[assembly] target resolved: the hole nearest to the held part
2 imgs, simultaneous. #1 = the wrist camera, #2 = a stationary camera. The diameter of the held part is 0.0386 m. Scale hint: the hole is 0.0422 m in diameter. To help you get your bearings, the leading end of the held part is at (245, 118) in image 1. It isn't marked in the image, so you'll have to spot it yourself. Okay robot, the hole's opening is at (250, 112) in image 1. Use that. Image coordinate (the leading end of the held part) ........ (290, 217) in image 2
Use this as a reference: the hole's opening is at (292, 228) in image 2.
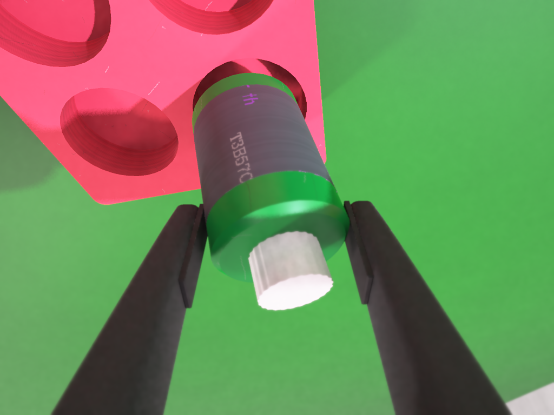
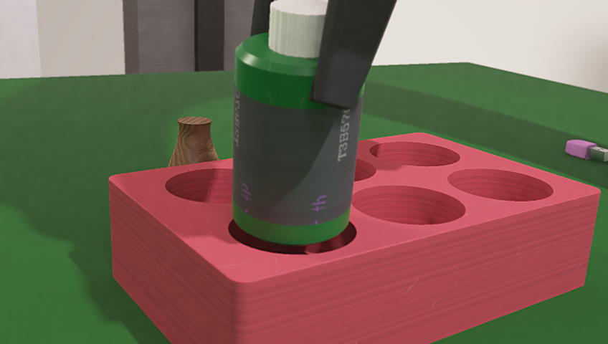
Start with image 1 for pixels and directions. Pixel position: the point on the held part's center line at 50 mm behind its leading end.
(277, 229)
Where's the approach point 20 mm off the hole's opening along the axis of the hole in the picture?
(252, 148)
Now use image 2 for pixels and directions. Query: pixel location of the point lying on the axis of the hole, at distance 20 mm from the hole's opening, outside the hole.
(294, 169)
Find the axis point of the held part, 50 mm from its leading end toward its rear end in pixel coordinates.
(300, 72)
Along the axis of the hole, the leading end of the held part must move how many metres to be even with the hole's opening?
0.0031 m
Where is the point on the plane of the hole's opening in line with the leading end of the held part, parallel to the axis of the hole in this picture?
(290, 226)
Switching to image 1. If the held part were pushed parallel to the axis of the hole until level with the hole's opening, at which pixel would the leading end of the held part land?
(245, 113)
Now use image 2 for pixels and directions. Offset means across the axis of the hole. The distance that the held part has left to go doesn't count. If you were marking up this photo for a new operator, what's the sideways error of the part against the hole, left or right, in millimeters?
Left, 0.8 mm
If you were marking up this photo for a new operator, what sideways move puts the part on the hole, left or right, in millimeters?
Right, 0.8 mm
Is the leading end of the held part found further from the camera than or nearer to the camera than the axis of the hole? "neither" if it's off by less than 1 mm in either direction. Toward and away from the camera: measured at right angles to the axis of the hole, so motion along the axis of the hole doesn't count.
Further
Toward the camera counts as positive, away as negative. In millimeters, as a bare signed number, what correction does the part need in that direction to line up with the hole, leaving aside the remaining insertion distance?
1.8
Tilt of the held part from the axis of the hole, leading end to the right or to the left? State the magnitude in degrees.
Left, 1°
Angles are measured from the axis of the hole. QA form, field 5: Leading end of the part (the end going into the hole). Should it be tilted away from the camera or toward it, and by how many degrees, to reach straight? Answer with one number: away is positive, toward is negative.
-10°
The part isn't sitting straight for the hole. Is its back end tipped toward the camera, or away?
Toward
